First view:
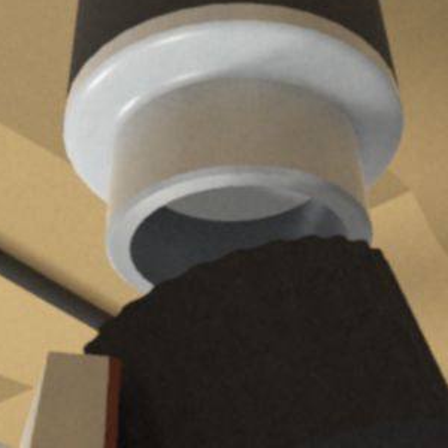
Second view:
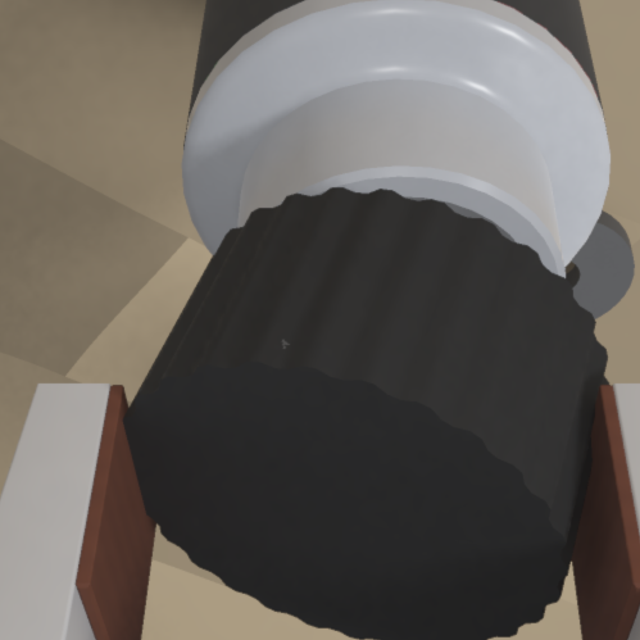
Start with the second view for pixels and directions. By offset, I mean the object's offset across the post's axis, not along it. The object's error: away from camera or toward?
Toward the camera.
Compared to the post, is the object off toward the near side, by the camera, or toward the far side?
Toward the near side, 2.5 mm.
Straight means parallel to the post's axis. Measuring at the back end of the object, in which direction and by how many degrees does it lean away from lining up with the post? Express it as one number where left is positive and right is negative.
+17°
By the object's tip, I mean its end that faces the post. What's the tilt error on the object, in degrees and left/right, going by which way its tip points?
17° right
